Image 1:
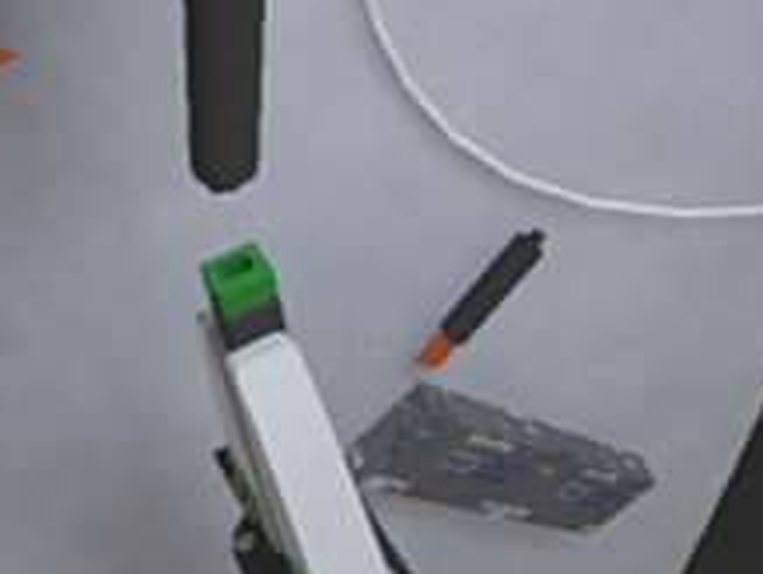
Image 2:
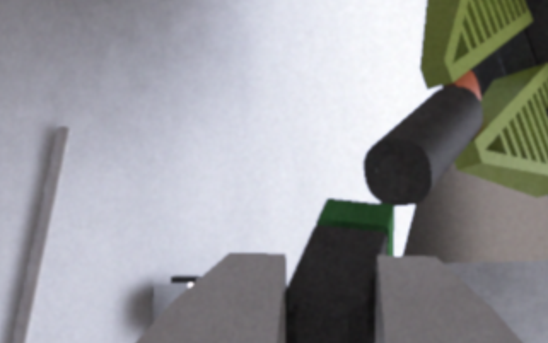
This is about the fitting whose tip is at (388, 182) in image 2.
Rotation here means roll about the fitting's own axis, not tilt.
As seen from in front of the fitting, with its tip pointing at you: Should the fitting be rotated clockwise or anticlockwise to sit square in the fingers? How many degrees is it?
14° anticlockwise

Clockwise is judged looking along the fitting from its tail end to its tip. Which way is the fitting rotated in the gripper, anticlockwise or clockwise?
Anticlockwise

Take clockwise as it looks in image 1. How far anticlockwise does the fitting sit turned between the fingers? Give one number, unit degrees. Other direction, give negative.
14
